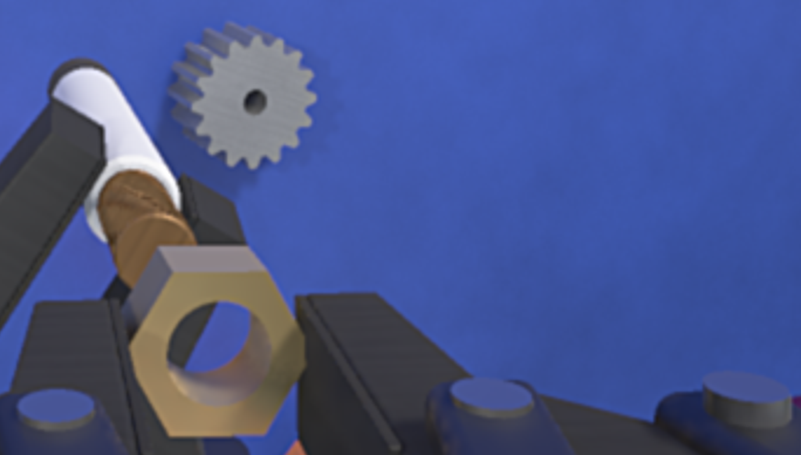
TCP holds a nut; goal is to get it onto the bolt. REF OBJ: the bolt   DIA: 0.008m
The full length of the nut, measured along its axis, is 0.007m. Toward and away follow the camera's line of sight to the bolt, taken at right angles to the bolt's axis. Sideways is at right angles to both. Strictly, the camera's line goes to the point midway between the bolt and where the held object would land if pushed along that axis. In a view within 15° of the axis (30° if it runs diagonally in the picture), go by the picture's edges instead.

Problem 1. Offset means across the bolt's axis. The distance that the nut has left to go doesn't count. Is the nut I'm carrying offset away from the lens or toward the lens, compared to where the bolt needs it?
It's offset away from the lens.
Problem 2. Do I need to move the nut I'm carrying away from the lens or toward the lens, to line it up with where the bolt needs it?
I need to move it toward the lens.
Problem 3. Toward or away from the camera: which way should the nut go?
Toward the camera
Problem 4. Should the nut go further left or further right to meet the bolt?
left
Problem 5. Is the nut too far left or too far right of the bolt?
right
